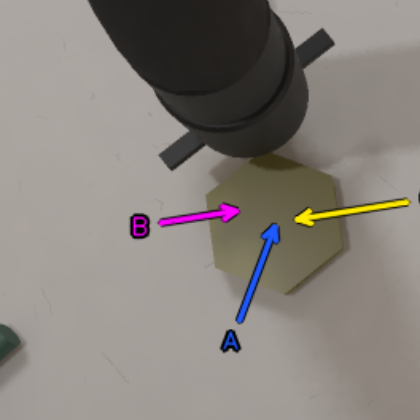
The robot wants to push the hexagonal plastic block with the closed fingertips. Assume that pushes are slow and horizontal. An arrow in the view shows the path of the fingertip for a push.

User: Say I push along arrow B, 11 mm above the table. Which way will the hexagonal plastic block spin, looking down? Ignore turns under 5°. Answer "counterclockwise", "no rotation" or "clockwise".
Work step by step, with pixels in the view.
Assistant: The push goes from (161, 222) to (236, 210).
In the view, it goes mostly right.
The center of mass is at (275, 222).
The push's line passes above the center of mass.
Pushing right, above the center of mass, turns it clockwise.
Answer: clockwise
